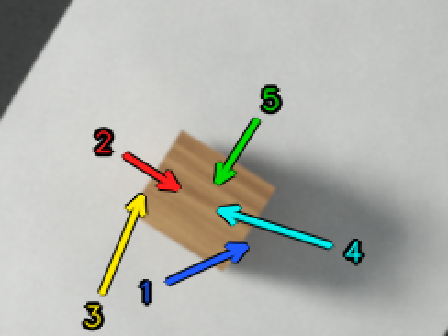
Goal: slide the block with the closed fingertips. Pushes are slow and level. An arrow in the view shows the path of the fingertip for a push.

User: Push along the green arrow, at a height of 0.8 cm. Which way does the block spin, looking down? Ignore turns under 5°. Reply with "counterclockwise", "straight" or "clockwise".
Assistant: straight
